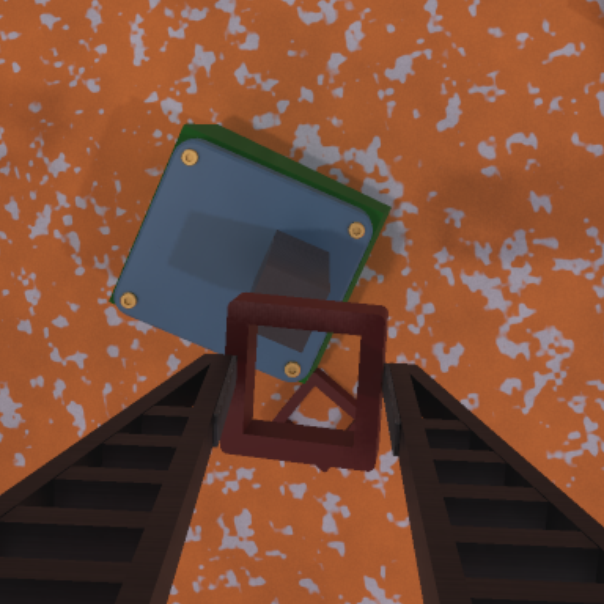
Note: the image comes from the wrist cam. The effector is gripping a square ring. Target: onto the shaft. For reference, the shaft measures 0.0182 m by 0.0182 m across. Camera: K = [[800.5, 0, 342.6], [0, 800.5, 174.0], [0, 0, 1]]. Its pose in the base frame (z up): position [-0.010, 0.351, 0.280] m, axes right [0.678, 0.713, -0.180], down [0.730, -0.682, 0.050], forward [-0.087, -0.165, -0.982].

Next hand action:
Swing the square ring's rear end 10° to the right and 3° away from the viewer, pivoting on its leading end. Twist it 21° clockwise, as seen from its rear end. Shift the square ring 7 mm to the left and 12 mm away from the viewer. Then guide it straight on.
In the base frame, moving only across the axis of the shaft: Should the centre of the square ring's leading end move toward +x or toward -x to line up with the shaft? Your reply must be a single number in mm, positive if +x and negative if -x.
3
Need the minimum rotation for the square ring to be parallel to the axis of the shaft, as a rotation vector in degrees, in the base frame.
[-4, 9, 0]
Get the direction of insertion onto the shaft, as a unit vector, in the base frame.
[-0.20, -0.08, -0.98]
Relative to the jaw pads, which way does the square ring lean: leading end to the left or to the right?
Right
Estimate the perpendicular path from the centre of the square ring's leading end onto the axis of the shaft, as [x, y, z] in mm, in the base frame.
[2.5, -13.6, 0.6]
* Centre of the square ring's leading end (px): [308, 372]
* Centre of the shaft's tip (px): [284, 309]
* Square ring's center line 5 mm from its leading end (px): [302, 382]
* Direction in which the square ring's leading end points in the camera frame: [0.14, -0.07, 0.99]
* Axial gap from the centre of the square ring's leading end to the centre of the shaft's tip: 71 mm
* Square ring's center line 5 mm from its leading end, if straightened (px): [307, 384]
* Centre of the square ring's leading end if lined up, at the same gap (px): [262, 434]
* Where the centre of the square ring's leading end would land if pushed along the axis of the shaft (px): [314, 267]
